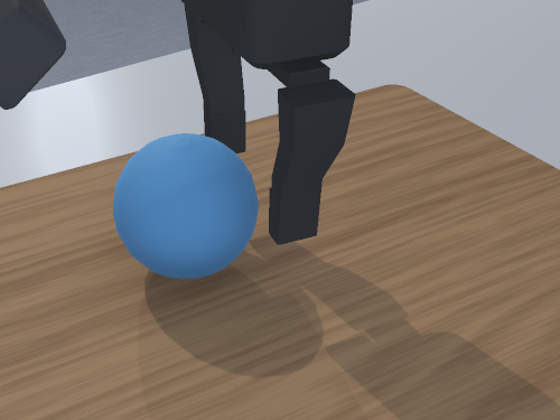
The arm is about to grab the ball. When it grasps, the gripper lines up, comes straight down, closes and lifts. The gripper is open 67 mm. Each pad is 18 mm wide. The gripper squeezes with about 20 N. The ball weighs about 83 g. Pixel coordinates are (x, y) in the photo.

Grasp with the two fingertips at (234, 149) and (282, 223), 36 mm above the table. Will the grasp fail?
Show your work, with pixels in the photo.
Way in: clear.
The fingers overlap it by 16 mm from their tips.
They meet a corner or a slope.
That's too steep for friction to hold.
Answer: Yes.
